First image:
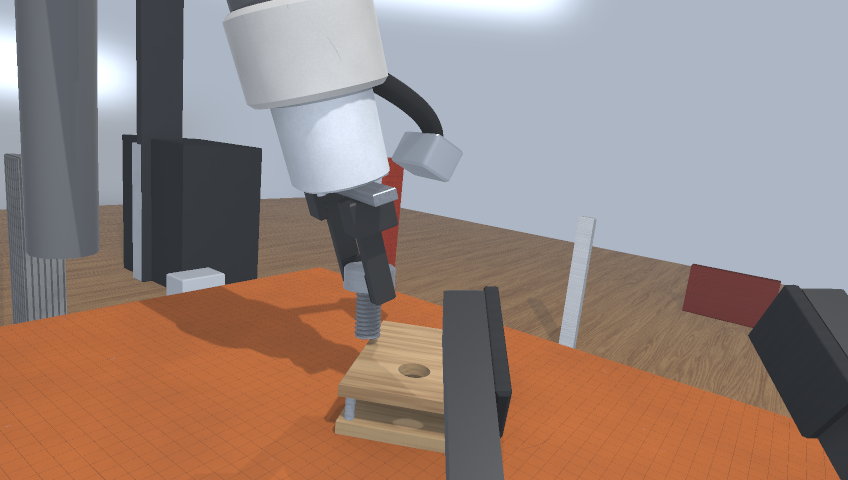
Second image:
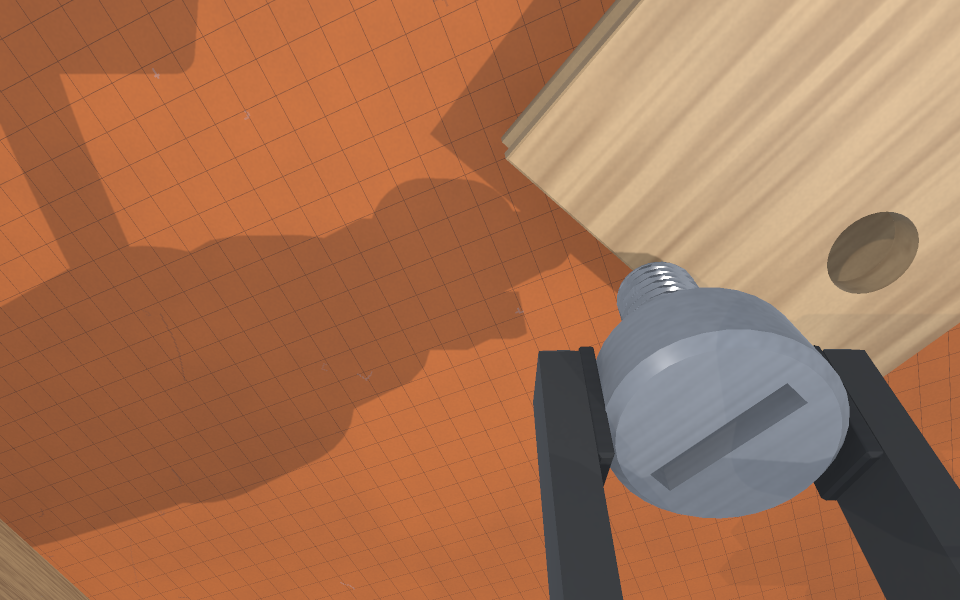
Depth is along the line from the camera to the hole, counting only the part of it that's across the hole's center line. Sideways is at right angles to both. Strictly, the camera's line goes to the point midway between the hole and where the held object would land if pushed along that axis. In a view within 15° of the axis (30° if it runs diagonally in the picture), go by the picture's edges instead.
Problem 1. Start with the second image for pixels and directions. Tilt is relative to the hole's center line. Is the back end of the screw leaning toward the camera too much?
Yes
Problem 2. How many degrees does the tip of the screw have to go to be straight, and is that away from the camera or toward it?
4°, toward the camera
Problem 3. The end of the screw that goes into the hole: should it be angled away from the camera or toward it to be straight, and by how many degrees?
Toward the camera, 4°
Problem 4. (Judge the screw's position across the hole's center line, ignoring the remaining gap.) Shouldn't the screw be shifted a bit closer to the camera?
No
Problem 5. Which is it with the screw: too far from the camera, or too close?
Too close to the camera, 31 mm.
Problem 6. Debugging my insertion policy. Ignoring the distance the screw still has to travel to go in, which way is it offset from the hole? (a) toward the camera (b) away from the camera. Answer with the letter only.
a
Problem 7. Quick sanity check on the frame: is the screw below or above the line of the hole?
Below
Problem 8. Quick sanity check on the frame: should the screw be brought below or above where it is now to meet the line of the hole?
Above
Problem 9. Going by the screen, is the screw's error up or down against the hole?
The error is down on the screen.
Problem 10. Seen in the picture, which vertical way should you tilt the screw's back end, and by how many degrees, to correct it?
Up, 3°
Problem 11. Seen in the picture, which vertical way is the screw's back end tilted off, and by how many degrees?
Down, 3°
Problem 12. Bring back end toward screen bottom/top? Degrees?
Toward screen top, 3°
